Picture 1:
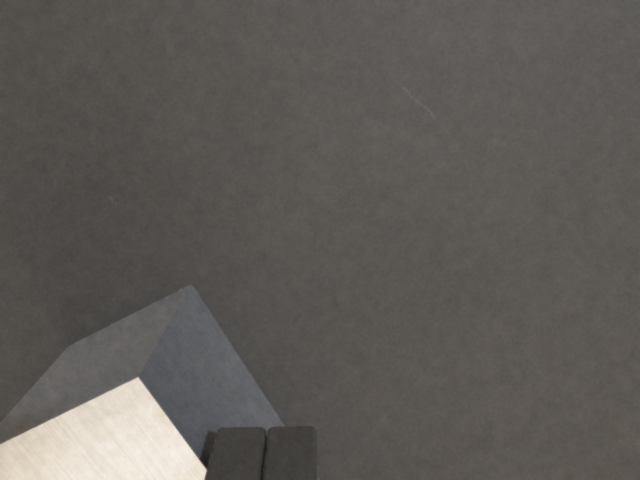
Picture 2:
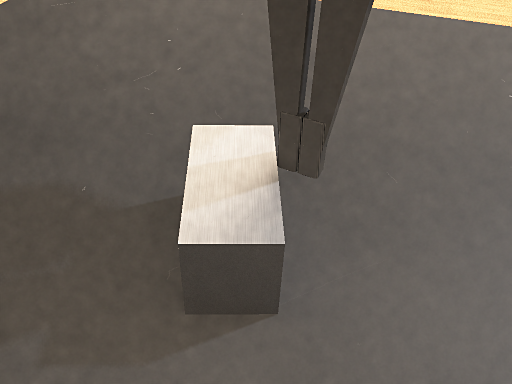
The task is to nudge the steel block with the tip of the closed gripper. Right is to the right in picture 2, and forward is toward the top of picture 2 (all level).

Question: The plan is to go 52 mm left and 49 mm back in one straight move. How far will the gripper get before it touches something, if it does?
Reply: About 1 mm
